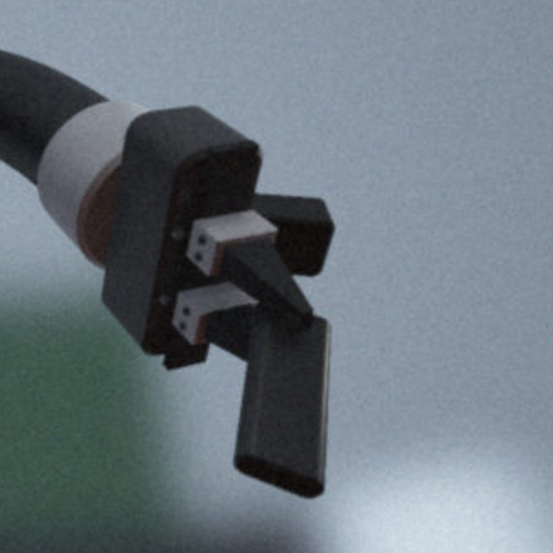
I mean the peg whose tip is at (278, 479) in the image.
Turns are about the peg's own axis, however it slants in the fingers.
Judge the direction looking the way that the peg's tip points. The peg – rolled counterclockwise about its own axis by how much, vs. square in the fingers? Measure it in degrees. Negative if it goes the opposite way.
10
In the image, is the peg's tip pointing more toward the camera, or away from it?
toward
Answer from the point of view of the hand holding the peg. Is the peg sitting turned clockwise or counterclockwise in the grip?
counterclockwise
